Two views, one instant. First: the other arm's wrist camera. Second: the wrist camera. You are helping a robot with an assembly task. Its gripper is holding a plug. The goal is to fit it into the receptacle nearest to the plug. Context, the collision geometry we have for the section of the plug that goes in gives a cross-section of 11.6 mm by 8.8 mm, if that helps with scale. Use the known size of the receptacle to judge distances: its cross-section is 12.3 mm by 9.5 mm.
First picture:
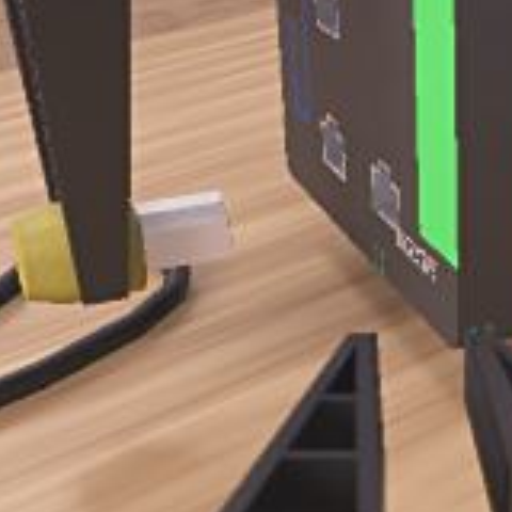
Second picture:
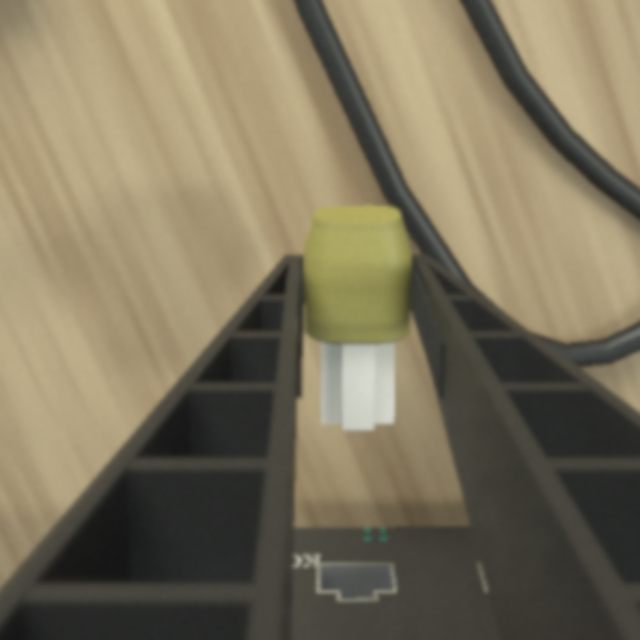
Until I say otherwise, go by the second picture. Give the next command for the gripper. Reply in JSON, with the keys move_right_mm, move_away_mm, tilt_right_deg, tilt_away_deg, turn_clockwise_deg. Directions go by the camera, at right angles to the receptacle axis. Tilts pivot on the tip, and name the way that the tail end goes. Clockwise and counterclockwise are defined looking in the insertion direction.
{"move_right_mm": 0.1, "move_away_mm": 0.0, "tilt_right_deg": 0, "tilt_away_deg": 0, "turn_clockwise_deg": 0}
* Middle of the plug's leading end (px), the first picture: (222, 225)
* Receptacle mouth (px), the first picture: (385, 198)
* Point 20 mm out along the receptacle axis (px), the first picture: (276, 216)
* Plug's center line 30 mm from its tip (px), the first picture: (45, 256)
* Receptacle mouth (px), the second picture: (355, 577)
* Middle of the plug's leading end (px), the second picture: (356, 416)
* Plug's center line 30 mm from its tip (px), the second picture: (357, 239)
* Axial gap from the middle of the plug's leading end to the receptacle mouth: 29.4 mm
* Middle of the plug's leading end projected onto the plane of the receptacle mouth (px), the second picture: (355, 577)
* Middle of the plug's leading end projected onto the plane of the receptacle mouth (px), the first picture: (385, 198)

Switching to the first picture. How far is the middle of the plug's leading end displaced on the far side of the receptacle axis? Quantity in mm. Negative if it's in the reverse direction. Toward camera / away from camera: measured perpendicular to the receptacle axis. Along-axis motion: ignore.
-0.1
